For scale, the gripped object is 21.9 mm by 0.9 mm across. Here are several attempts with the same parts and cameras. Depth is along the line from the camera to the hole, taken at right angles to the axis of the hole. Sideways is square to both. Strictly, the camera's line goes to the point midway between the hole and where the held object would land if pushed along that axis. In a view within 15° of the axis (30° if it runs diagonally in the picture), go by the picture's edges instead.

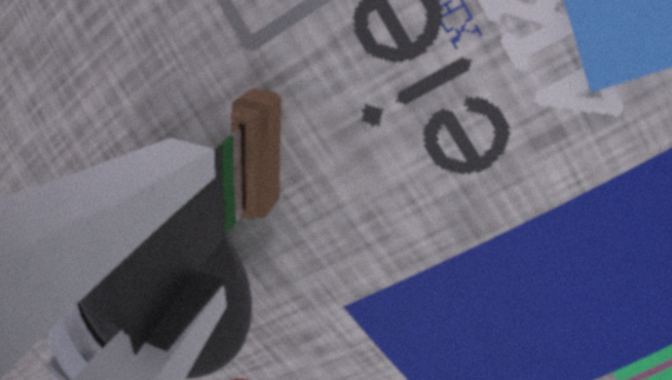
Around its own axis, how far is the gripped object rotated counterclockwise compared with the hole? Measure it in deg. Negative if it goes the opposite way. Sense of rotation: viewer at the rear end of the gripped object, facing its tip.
0.0

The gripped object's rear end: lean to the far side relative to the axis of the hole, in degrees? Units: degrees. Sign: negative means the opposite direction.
0.1

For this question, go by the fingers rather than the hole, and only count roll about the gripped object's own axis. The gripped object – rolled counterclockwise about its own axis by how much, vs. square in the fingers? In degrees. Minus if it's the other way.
0.0
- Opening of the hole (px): [241, 169]

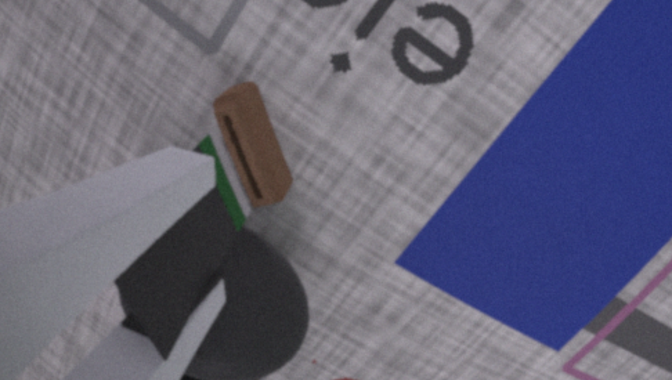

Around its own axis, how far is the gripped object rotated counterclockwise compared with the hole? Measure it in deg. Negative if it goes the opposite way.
0.0

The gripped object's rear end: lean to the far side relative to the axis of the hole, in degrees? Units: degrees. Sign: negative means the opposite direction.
0.0

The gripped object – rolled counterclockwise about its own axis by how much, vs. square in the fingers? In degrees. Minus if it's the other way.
22.9
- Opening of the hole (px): [242, 159]

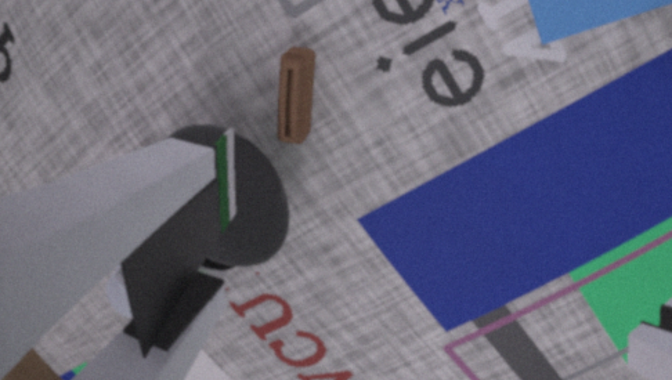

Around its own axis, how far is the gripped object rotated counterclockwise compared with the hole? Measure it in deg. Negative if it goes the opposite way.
0.0

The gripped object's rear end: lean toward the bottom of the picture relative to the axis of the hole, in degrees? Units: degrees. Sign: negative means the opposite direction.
0.0

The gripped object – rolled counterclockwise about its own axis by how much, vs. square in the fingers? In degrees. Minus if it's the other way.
0.0
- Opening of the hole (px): [288, 104]

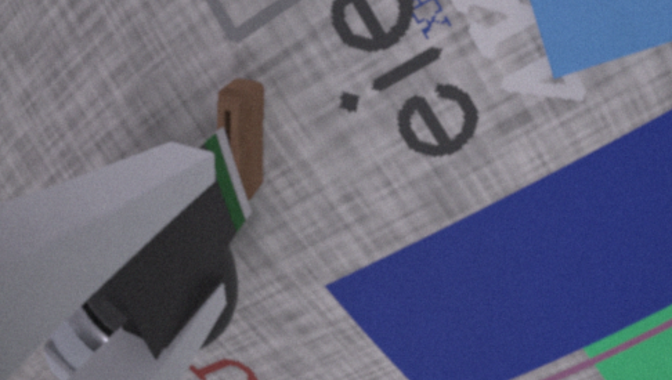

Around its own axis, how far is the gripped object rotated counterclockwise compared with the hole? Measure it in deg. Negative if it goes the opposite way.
18.1

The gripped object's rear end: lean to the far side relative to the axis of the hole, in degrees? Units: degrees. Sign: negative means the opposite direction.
0.0

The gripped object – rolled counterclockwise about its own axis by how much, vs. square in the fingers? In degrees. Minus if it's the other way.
18.1
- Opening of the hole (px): [227, 153]

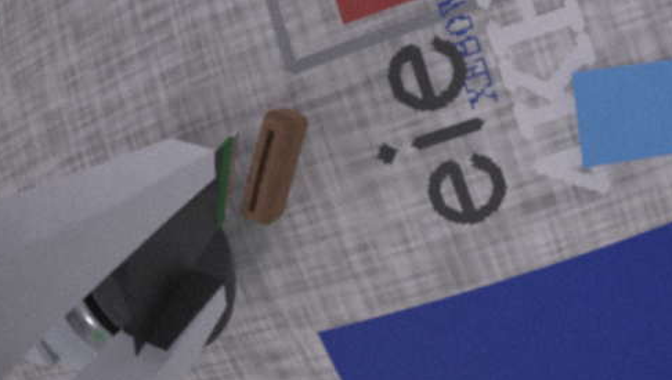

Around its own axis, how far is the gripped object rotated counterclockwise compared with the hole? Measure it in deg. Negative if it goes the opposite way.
2.8

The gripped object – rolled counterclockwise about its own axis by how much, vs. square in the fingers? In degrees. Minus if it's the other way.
-7.9
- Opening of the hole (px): [260, 172]

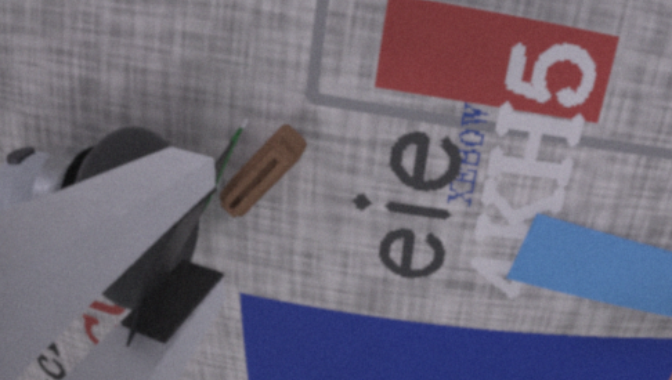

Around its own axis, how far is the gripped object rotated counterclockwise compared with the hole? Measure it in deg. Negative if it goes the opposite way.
14.7

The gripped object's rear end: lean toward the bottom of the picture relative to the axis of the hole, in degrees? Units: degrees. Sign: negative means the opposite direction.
6.4

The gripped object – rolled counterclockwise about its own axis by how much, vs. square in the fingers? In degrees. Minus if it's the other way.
-25.1
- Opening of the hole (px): [252, 185]

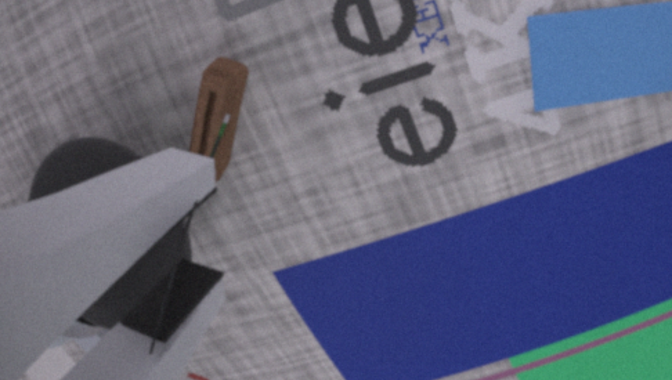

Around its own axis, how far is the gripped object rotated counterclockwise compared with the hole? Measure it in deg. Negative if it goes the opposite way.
-10.6

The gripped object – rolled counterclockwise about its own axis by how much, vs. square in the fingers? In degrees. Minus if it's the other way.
-22.0
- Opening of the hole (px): [204, 135]

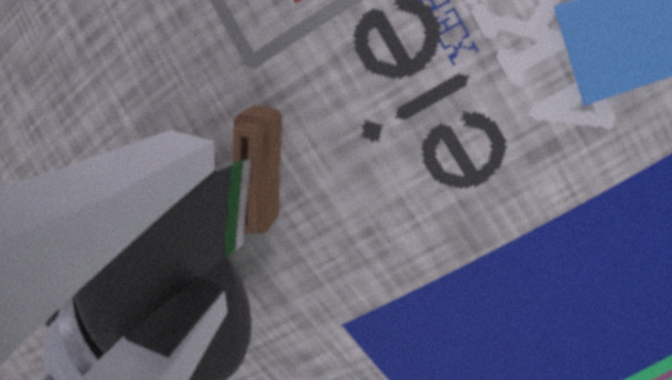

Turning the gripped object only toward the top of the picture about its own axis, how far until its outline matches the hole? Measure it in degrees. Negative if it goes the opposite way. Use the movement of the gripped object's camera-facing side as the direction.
3.1

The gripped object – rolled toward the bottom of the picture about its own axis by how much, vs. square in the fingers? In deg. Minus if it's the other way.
2.4
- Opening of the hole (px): [243, 183]
